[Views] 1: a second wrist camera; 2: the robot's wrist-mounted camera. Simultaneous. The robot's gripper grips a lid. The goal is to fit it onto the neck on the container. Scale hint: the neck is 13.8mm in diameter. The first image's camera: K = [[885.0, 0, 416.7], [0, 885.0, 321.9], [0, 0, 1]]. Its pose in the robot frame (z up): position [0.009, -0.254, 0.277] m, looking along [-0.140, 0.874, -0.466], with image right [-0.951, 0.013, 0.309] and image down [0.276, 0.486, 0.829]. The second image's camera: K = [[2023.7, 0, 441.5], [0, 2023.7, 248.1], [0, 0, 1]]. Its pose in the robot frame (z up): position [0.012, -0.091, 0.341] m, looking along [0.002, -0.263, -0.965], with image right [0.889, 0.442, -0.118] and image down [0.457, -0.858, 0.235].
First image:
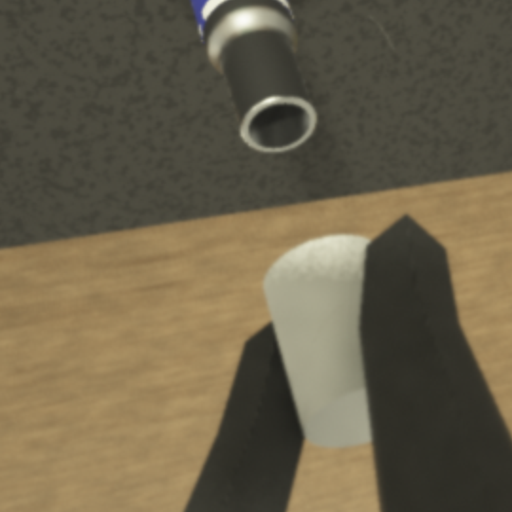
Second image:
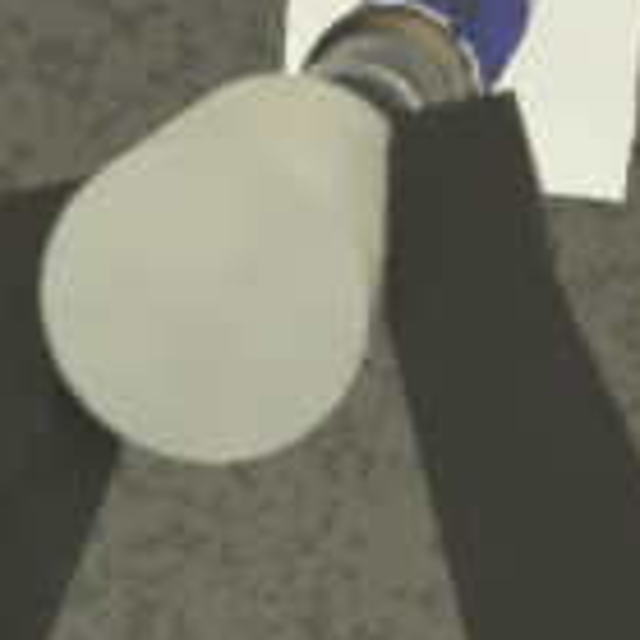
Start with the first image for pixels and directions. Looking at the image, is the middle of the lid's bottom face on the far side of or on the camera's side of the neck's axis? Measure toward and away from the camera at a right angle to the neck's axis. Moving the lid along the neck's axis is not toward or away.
far side
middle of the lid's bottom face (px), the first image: (324, 273)
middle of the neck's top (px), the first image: (279, 126)
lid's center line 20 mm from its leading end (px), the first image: (358, 378)
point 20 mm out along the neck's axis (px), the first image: (307, 212)
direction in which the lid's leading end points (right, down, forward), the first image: [-0.31, -0.83, 0.47]
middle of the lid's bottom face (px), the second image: (287, 210)
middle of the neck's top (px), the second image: (349, 137)
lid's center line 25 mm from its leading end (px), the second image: (209, 298)
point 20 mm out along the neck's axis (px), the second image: (308, 183)
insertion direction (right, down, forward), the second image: [0.12, -0.24, 0.96]
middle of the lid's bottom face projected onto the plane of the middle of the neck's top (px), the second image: (356, 131)
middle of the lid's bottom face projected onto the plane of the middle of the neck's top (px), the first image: (278, 129)
